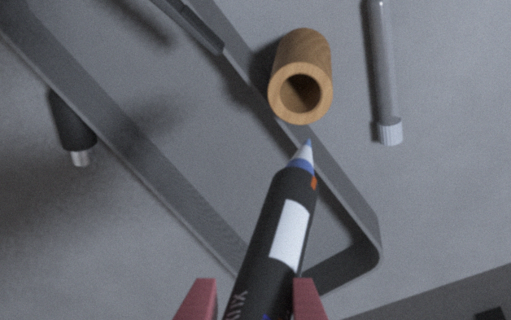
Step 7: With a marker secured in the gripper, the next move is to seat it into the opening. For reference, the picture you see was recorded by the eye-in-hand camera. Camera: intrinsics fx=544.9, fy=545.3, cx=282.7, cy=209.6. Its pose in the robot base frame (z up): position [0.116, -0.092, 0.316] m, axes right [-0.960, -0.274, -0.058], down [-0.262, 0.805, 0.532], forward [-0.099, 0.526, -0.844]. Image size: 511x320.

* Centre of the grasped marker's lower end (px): (308, 140)
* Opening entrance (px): (300, 94)
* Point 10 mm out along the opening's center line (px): (299, 102)
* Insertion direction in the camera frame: [0.06, -0.53, 0.84]
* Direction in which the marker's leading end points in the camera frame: [0.17, -0.55, 0.82]
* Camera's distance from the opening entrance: 26.8 cm
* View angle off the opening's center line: 20°
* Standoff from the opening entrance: 76.6 mm
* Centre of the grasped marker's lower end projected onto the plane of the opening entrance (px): (311, 70)
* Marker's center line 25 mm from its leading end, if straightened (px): (306, 174)
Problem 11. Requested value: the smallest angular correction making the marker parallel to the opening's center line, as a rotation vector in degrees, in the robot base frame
[3, -5, 0]
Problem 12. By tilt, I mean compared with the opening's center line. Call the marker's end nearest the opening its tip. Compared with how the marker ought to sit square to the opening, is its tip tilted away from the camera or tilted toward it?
Toward it
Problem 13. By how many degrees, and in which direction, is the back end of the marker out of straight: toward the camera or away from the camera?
2°, away from the camera
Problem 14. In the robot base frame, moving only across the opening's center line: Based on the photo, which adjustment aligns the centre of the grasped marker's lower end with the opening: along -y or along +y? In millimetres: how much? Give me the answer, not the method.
12.8 mm +y
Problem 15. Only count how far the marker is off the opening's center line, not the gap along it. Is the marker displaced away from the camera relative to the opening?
No
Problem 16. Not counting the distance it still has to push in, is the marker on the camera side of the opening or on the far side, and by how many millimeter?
On the camera side, 12.0 mm.
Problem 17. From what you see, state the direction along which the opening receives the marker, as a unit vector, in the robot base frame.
[0.00, 0.00, -1.00]
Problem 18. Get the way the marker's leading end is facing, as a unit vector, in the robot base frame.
[-0.10, -0.06, -0.99]
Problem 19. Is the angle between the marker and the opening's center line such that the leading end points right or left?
Right
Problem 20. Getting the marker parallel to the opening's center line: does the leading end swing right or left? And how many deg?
6° left
